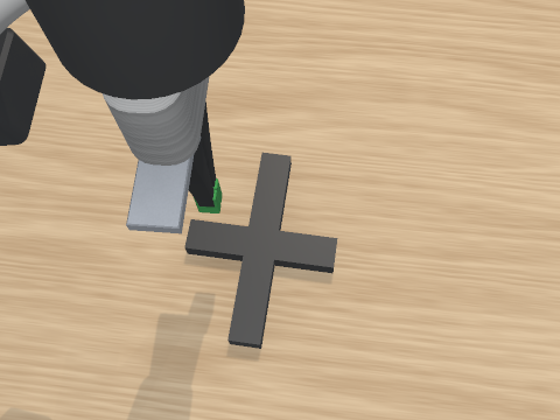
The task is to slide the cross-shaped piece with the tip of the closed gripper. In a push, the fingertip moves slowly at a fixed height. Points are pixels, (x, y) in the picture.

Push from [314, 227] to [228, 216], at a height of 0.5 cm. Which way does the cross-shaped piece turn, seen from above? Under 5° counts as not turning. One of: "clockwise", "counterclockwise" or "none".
counterclockwise
